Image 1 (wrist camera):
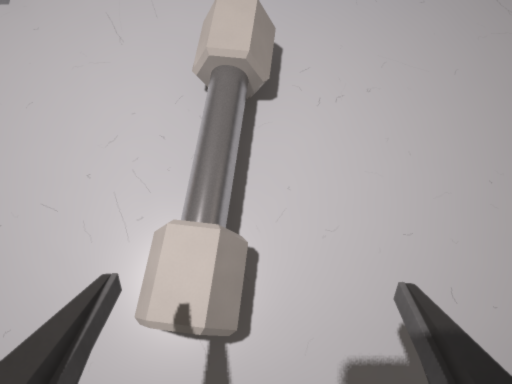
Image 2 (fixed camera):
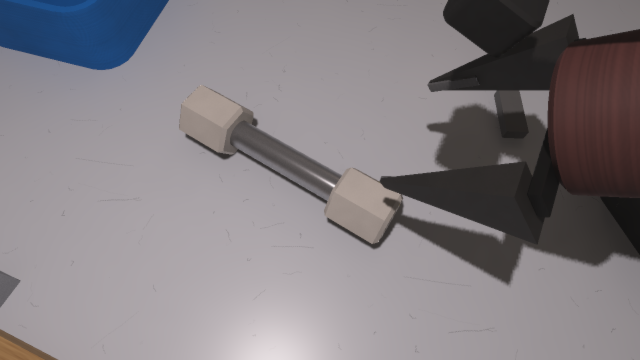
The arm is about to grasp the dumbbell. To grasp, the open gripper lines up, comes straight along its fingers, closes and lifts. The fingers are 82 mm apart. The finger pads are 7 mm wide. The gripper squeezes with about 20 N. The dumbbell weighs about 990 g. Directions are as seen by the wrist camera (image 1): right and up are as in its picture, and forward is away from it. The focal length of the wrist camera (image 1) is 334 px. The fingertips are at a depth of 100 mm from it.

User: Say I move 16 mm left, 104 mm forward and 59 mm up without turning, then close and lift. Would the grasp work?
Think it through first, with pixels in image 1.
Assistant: Open fingertips: (162, 139) and (297, 142)
Their height above the table: 14 mm
Way in: clear.
The fingers overlap it by 34 mm from their tips.
Width at the pads: 24 mm
Once gripped, the pads press on it about 5° from head-on.
Weight: about 990 g
Center of mass: (217, 148)
The pads can hold that.
Answer: Yes
